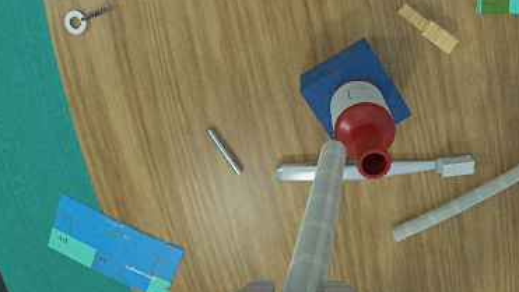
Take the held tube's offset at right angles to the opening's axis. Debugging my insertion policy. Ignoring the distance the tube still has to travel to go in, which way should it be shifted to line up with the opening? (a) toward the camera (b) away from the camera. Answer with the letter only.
b
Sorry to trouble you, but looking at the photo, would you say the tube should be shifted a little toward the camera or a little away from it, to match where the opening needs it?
away
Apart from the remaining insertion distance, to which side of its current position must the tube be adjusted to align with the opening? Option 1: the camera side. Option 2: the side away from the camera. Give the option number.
2
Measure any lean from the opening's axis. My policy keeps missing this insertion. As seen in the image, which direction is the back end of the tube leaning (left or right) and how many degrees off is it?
Left, 7 degrees
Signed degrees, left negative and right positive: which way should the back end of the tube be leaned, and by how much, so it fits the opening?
+7°
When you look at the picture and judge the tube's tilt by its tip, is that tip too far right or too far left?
The tip is too far right.
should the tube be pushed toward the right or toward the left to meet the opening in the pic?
toward the right
